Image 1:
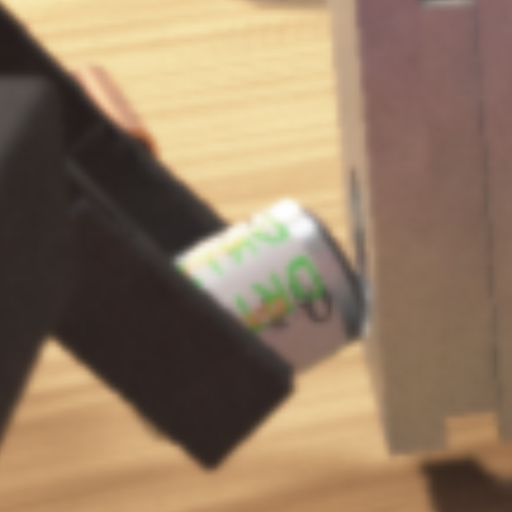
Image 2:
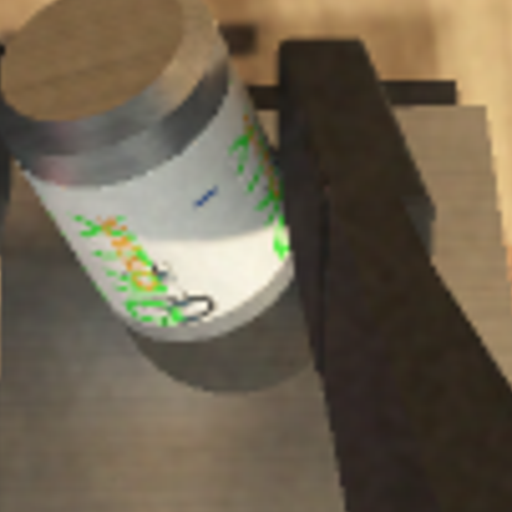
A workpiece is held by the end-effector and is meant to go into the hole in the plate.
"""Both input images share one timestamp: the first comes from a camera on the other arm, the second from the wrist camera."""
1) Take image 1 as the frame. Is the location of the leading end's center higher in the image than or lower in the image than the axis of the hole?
Lower
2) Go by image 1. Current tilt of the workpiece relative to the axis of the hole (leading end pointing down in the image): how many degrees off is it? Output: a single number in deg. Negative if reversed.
-23
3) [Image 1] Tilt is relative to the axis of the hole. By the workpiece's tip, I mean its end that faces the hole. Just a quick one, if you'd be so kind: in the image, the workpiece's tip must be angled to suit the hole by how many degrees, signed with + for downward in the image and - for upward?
+23°
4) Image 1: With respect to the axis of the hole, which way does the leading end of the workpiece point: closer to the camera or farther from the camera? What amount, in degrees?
12 degrees farther
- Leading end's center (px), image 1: x=333, y=264
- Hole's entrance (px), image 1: x=360, y=250
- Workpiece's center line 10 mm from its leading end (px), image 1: x=269, y=300
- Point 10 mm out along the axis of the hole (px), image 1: x=286, y=258
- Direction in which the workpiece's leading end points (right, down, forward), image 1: [0.82, -0.46, 0.36]
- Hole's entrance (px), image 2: x=230, y=283
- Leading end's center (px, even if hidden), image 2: x=208, y=263
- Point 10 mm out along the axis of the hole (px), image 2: x=231, y=247
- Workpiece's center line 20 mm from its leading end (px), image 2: x=138, y=134
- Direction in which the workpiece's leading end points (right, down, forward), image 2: [0.34, 0.68, 0.65]
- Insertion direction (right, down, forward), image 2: [0.03, 0.47, 0.88]
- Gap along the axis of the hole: 3.8 mm
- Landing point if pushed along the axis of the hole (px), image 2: x=208, y=276
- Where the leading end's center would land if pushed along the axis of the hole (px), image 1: x=362, y=261
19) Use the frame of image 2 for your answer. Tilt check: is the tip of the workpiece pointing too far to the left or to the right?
right
